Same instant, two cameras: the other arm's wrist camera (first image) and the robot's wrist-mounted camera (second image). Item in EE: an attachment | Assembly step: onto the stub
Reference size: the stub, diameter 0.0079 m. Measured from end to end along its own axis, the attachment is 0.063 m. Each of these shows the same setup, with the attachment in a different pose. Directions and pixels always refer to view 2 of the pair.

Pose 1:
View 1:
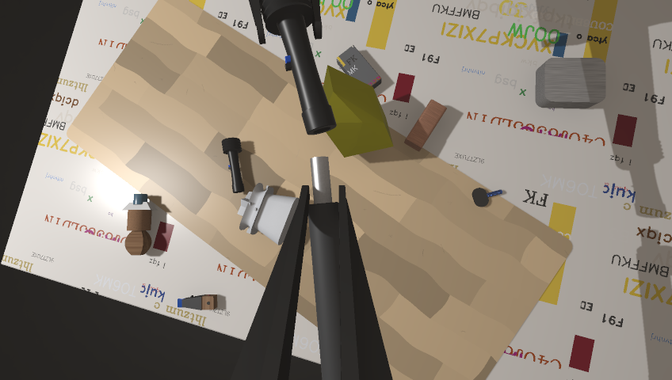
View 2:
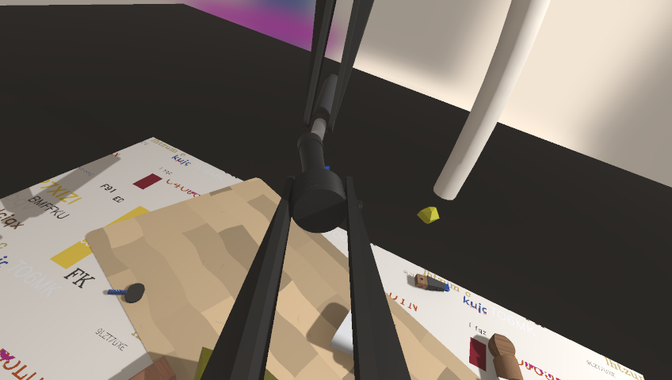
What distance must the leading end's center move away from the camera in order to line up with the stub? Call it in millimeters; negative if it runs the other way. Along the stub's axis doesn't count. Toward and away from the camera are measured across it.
0.4

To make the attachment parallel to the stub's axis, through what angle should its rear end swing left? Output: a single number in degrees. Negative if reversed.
10

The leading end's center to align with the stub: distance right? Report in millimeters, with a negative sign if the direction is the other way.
2.4
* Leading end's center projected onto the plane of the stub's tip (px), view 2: [312, 135]
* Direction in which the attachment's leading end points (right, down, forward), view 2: [-0.13, -0.53, 0.84]

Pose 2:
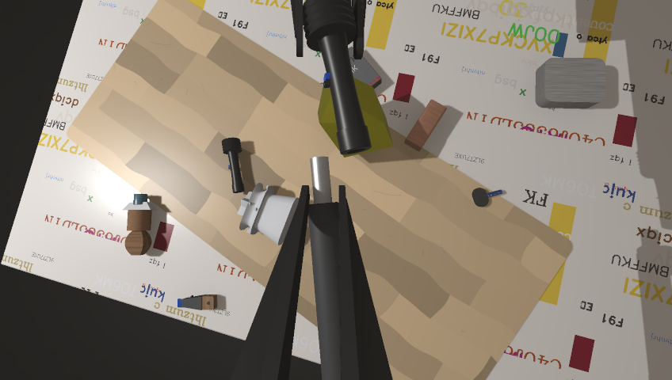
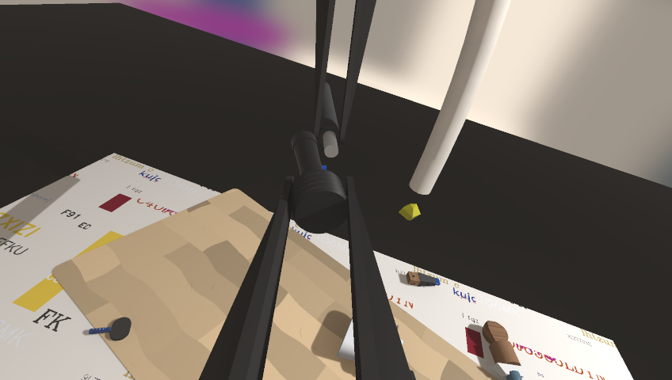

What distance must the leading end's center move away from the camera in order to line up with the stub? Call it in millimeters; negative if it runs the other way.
7.2

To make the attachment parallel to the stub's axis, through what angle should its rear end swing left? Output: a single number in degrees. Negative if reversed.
7

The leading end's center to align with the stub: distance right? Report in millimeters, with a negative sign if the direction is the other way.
14.8
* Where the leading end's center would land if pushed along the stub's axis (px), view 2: [303, 141]
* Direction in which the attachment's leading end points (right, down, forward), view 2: [-0.19, -0.55, 0.81]

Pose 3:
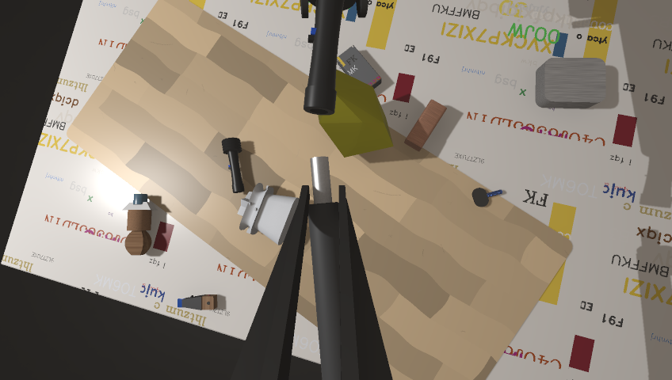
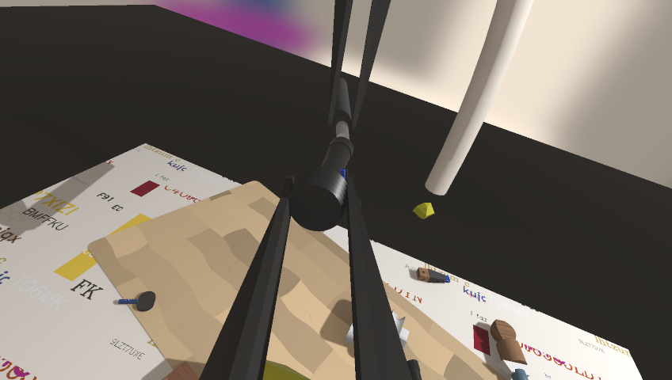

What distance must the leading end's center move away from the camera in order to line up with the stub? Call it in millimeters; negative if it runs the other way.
3.4

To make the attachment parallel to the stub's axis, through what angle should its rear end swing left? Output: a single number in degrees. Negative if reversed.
-10

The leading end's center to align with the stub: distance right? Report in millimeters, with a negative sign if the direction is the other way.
1.1
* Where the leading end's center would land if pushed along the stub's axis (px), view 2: [340, 134]
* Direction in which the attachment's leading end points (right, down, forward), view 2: [0.17, -0.47, 0.86]

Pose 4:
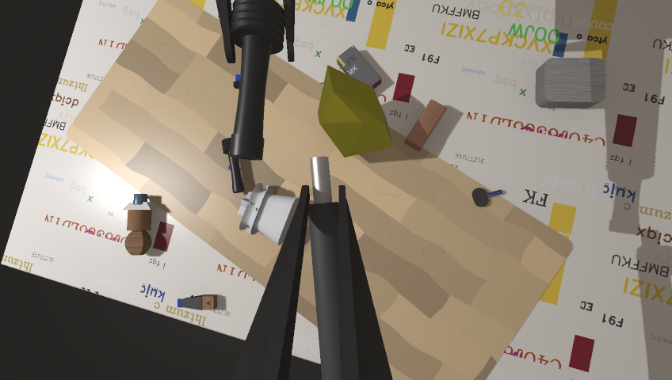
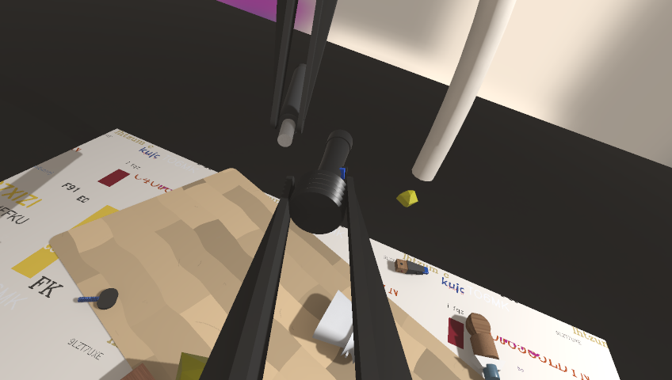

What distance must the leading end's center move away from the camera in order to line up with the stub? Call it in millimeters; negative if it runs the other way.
5.2

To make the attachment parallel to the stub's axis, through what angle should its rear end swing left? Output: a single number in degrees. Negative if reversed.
-10

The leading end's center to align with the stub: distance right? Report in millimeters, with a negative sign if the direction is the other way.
-30.1
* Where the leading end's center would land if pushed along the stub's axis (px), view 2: [340, 139]
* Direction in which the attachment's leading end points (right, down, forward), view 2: [0.16, -0.56, 0.81]
